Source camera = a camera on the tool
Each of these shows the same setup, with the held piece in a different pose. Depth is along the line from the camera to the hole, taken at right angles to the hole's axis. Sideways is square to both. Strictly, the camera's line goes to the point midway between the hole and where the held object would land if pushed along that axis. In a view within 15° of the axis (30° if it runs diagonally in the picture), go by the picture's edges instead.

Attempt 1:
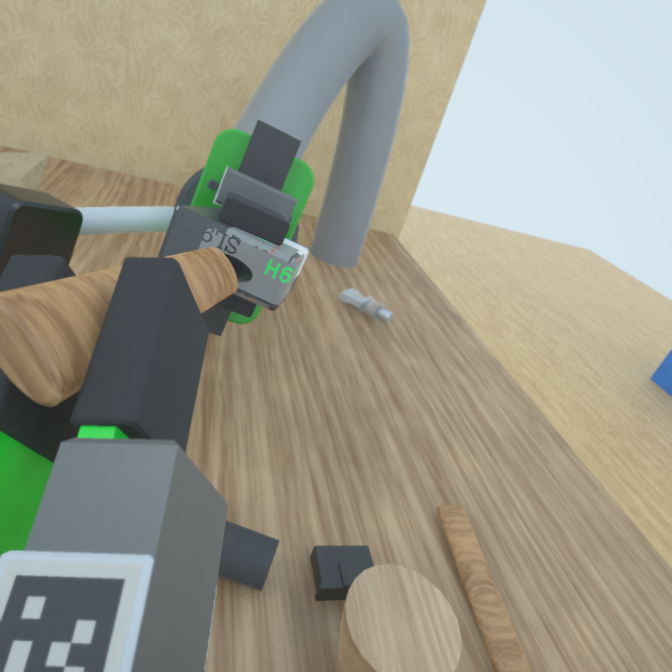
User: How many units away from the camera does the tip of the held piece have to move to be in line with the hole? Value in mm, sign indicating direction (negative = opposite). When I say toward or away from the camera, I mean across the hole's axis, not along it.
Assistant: 0
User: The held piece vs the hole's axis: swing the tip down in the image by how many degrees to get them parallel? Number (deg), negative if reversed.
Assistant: 0
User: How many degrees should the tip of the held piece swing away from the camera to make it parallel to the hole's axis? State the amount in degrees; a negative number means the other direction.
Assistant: 0
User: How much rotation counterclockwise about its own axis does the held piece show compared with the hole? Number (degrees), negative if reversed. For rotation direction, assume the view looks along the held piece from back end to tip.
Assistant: -38
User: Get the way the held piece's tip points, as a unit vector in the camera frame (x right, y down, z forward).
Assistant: [0.04, -0.23, 0.97]
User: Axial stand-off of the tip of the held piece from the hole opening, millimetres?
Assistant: 7 mm

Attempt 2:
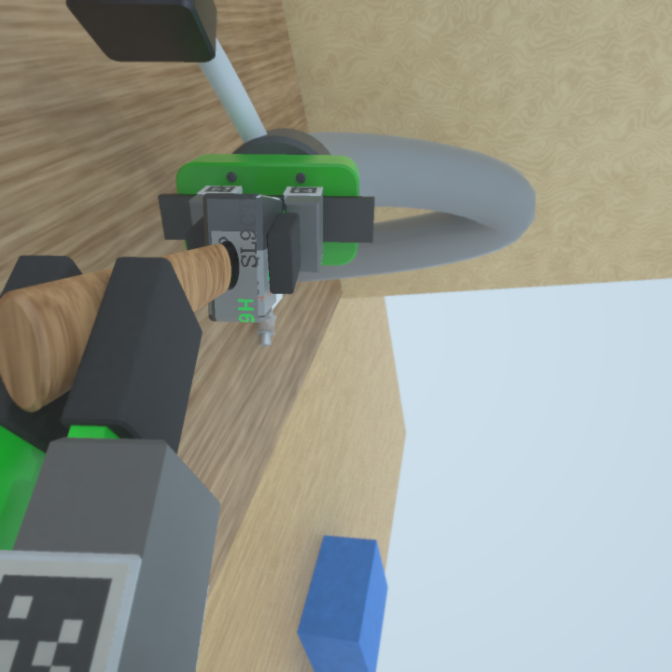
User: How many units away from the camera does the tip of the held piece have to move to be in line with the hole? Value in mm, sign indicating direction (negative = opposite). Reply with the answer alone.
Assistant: 0
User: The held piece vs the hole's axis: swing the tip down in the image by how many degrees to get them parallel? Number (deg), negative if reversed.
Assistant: 0
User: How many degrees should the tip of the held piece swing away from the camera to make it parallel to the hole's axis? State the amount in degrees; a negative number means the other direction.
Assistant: 0
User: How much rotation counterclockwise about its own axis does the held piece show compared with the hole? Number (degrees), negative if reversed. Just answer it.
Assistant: 0
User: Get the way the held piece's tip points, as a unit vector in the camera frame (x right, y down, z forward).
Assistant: [0.03, -0.24, 0.97]
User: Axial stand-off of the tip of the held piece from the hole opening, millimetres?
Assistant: 10 mm
